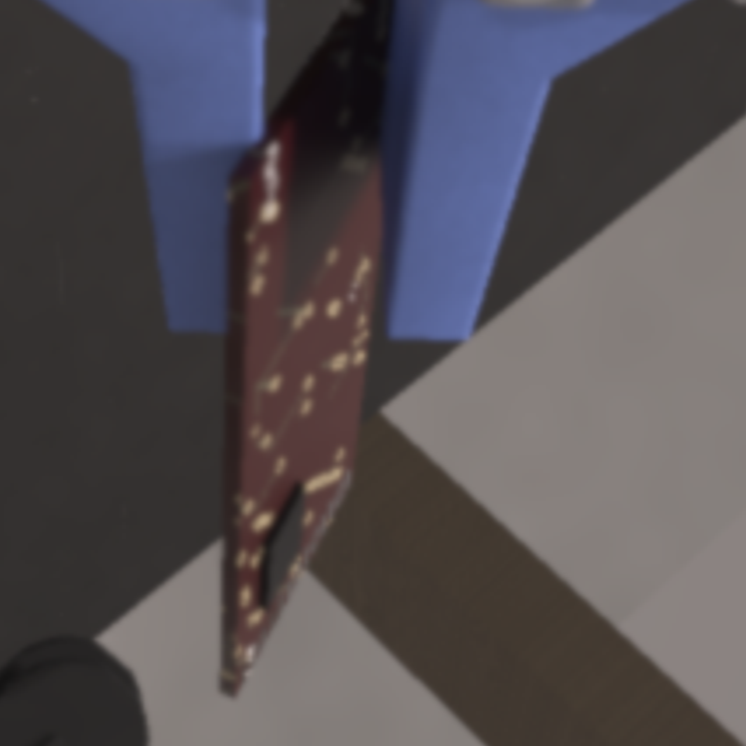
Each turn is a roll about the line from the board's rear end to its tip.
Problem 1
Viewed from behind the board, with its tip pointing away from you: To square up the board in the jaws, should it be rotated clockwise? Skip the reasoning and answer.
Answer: No

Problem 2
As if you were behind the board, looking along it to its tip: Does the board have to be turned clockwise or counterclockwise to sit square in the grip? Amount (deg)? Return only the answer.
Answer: 24 deg counterclockwise
